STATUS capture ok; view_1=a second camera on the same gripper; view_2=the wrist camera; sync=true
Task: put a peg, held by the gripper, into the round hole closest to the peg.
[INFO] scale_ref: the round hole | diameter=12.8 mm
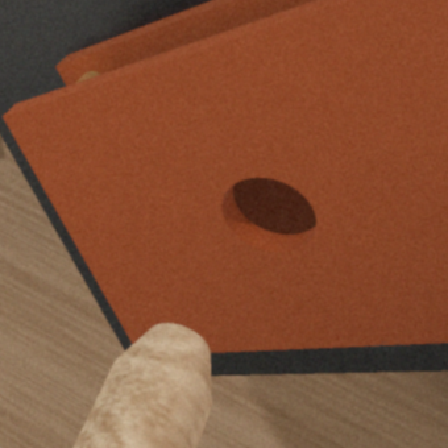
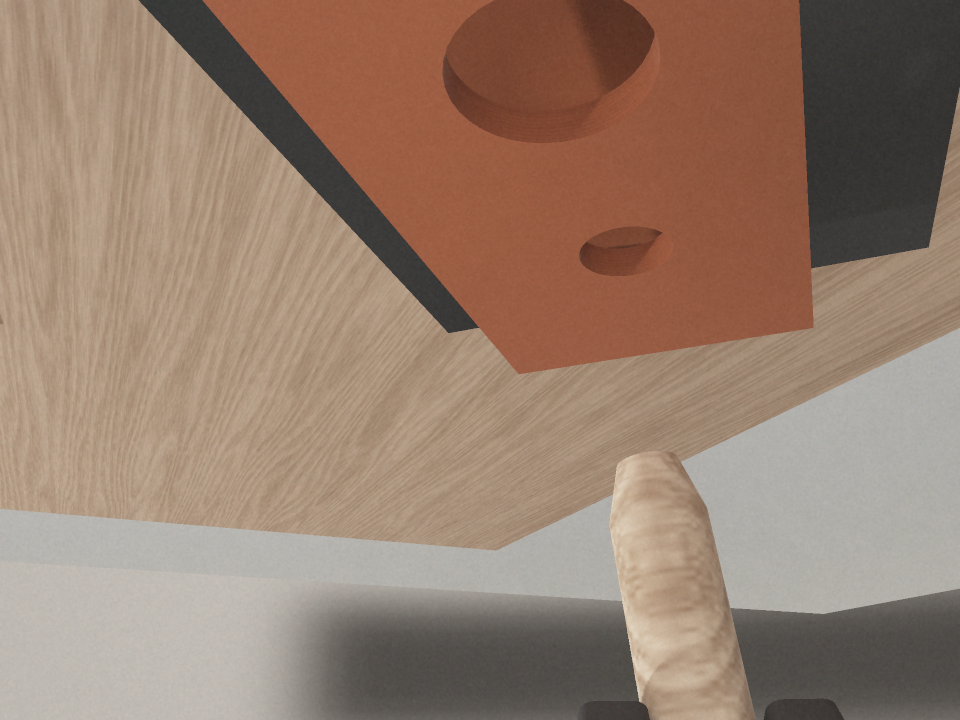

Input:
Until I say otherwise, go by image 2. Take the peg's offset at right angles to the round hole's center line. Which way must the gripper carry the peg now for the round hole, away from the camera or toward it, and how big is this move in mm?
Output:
Toward the camera, 2 mm.
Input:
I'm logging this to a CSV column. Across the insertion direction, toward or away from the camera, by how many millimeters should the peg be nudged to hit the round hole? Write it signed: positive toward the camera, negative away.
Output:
2
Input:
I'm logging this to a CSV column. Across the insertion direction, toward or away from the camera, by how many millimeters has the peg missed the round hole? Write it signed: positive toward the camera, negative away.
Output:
-2
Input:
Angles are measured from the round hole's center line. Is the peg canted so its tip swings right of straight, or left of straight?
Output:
Left
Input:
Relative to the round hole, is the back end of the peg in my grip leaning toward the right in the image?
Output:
Yes
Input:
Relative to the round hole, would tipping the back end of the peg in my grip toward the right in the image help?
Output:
No
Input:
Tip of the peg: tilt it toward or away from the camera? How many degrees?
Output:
Toward, 3°
